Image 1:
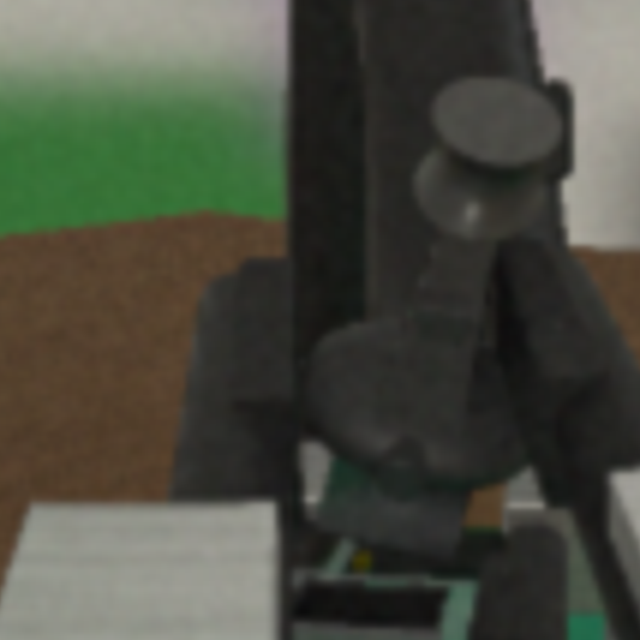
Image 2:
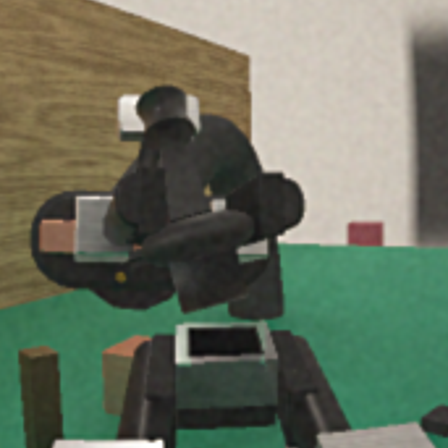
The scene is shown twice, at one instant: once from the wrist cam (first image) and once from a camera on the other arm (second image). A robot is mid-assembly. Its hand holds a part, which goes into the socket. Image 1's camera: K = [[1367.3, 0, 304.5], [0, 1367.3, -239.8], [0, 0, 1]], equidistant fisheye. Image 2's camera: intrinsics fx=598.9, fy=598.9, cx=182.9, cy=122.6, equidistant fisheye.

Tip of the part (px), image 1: [391, 514]
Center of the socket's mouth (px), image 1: [367, 603]
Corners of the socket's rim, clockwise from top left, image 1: [309, 579], [445, 587], [432, 628], [282, 619]
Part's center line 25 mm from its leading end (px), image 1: [430, 374]
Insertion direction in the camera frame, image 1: [-0.03, 0.95, -0.30]
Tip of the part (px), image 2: [215, 305]
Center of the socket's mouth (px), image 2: [224, 340]
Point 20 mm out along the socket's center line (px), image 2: [223, 280]
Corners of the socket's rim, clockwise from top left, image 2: [190, 329], [253, 327], [261, 353], [190, 355]
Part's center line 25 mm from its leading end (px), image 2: [194, 226]
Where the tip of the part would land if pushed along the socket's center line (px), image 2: [216, 345]
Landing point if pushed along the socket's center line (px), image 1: [388, 598]
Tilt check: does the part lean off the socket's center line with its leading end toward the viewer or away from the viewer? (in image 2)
Toward
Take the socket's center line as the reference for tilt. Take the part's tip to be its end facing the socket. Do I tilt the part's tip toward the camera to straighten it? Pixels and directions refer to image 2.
No.
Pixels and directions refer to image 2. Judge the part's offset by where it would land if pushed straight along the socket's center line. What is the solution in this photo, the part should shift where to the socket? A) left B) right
B
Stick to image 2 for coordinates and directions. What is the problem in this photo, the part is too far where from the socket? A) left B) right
A
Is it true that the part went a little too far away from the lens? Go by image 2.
No
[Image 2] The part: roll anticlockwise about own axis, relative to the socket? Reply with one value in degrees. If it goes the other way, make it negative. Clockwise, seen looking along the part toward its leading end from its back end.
0.4
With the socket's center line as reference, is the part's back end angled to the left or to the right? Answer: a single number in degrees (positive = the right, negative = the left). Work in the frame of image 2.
-14.6
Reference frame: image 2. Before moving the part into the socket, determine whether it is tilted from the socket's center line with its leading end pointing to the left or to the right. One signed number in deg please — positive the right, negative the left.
14.6
